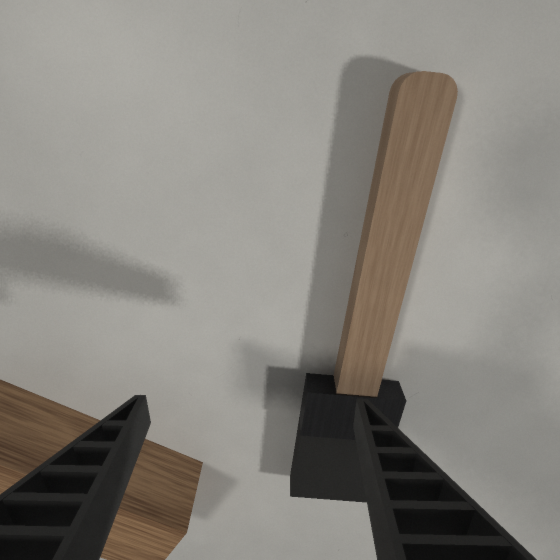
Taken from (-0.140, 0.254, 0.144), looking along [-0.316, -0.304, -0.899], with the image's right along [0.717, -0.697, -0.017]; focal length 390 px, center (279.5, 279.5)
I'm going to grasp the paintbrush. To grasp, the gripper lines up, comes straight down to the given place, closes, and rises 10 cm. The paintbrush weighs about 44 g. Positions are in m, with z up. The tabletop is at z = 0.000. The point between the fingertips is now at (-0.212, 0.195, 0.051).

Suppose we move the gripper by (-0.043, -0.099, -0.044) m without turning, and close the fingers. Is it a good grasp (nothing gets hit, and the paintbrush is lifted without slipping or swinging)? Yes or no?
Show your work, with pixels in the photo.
Open fingertips: (274, 491) and (398, 494)
Their height above the table: 0.007 m
Way in: clear.
The fingers overlap it by 0.005 m from their tips.
Width at the pads: 0.043 m
Once gripped, the pads press on it head-on.
Weight: about 44 g
Center of mass: (357, 373), 0.077 m horizontally from the middle of where it's gripped
The pads can hold that.
Answer: Yes

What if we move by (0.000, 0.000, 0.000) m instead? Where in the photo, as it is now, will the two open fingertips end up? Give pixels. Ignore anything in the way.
(149, 409) and (355, 413)

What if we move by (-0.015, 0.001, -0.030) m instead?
(147, 372) and (311, 375)

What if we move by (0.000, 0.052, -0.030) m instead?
(57, 265) and (245, 268)

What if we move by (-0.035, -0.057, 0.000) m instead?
(210, 534) and (379, 537)
